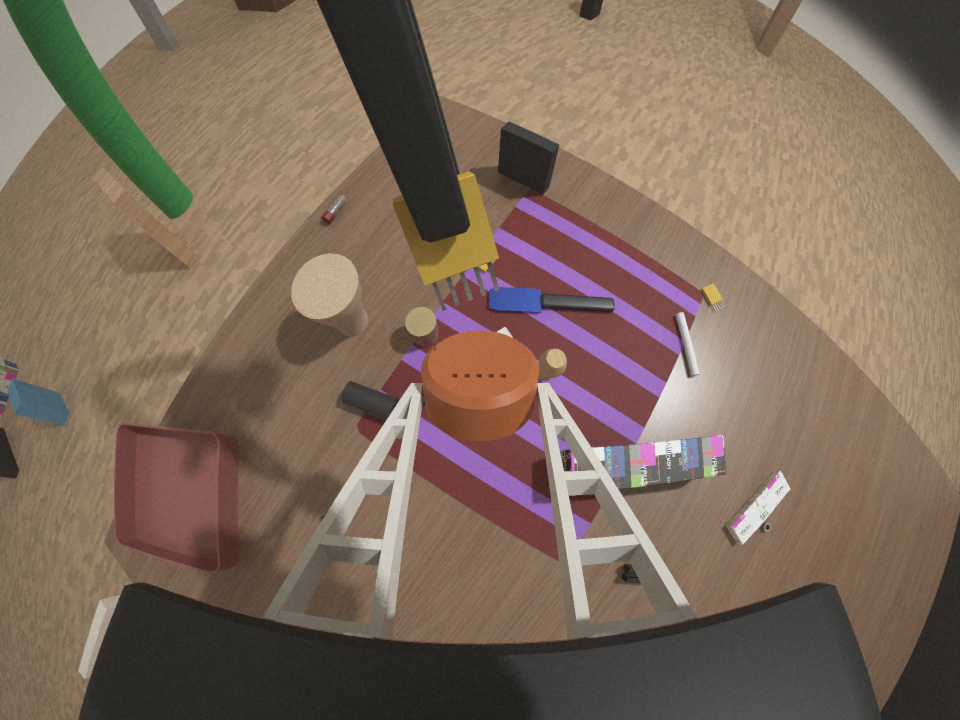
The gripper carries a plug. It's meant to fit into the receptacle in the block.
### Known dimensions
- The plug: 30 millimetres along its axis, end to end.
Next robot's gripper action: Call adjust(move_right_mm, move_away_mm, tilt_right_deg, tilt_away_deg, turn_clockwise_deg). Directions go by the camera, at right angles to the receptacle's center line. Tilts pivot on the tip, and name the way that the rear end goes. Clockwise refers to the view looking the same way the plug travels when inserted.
adjust(1.9, 0.4, 15, 0, 14)
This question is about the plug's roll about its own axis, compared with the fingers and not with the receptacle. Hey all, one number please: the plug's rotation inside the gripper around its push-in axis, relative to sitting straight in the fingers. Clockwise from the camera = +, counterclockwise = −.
-11°
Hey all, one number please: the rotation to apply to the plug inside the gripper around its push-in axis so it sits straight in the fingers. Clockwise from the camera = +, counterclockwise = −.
11°
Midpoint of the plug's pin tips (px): (470, 299)
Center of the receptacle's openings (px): (478, 375)
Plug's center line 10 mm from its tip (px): (459, 264)
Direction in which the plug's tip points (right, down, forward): [0.27, 0.74, 0.62]
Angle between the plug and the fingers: 0°
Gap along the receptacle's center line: 26 mm
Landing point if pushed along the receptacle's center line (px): (472, 376)
